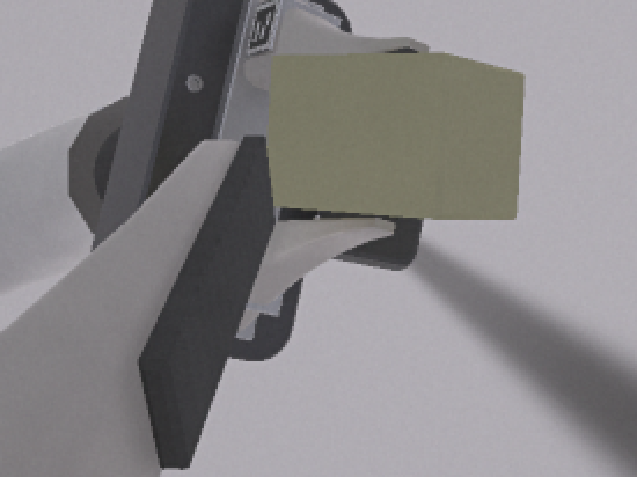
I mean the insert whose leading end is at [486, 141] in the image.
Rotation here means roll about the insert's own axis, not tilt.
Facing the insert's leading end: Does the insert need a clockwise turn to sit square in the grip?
yes
